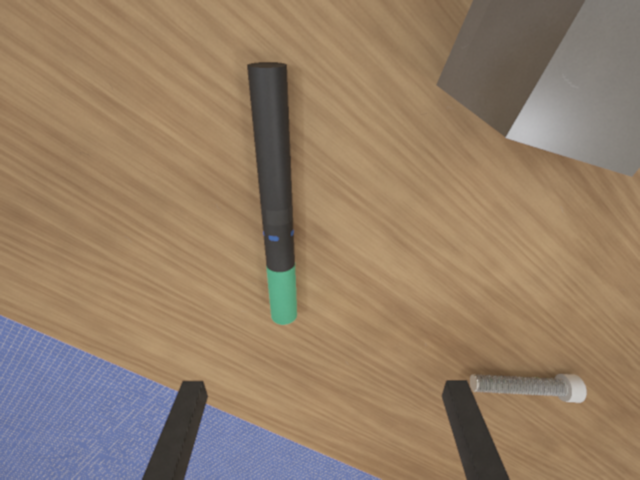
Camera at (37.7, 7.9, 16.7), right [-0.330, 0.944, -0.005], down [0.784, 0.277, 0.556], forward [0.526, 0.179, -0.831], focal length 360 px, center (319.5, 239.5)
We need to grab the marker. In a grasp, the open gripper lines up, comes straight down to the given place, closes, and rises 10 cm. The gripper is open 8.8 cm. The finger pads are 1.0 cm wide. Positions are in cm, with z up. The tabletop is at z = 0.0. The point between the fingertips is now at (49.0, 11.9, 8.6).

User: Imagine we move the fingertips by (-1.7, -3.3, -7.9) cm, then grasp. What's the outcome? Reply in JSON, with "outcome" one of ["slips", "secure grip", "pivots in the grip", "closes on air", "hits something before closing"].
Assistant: {"outcome": "secure grip"}
